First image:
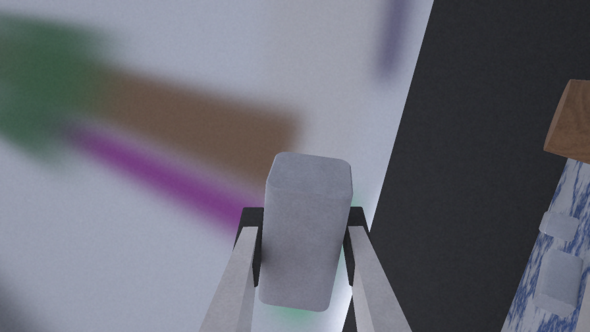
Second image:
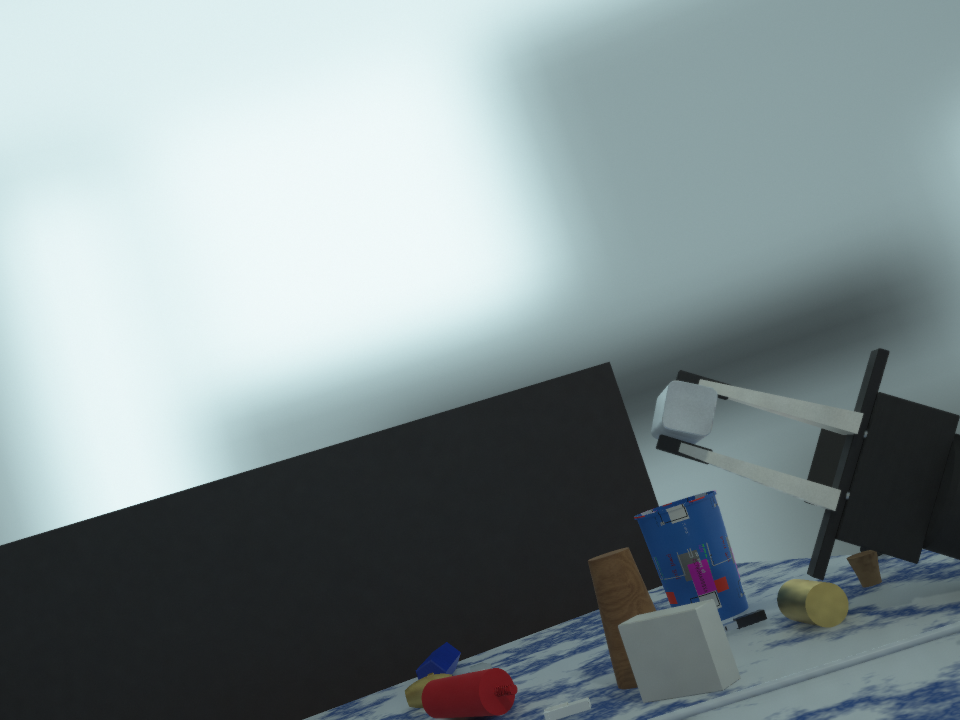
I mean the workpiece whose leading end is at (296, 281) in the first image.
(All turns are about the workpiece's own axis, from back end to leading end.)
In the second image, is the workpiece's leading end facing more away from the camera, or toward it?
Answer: Toward

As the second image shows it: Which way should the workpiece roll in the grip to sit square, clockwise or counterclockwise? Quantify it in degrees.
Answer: 5.4° clockwise
